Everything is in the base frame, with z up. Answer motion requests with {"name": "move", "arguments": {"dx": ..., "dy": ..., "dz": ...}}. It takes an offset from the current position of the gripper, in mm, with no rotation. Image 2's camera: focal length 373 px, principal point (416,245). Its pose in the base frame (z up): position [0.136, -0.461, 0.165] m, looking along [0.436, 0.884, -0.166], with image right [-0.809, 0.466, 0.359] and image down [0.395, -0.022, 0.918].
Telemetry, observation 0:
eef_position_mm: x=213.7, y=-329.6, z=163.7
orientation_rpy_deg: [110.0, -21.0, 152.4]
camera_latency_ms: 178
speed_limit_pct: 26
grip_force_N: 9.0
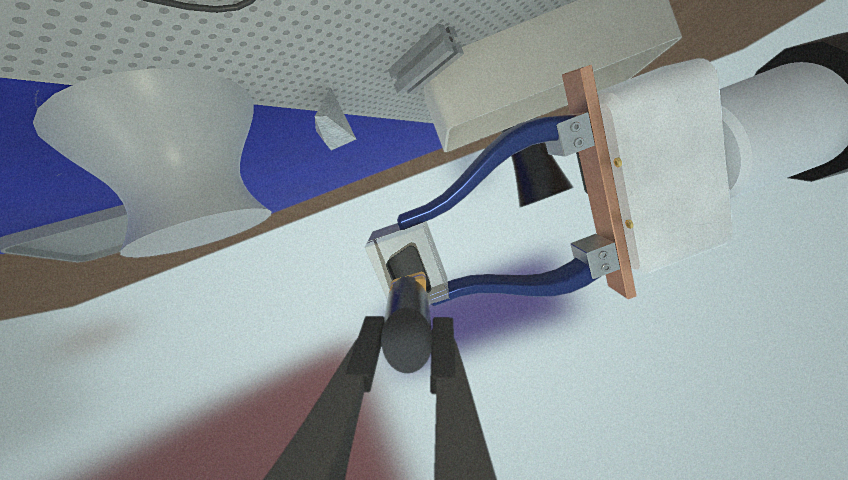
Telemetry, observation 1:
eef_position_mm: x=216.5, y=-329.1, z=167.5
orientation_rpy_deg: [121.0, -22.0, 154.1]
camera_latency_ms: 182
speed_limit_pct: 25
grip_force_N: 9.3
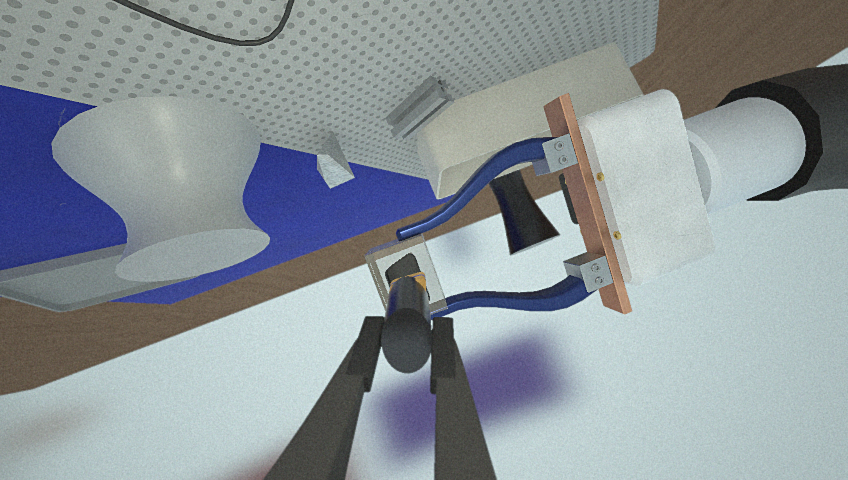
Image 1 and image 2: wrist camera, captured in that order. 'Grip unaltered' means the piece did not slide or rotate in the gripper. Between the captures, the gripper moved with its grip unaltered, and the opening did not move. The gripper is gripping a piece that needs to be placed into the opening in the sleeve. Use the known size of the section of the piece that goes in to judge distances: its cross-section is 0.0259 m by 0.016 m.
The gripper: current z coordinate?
167.5

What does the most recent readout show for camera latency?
182 ms

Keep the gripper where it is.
{"name": "move", "arguments": {"dx": 0.0, "dy": 0.0, "dz": 0.0}}
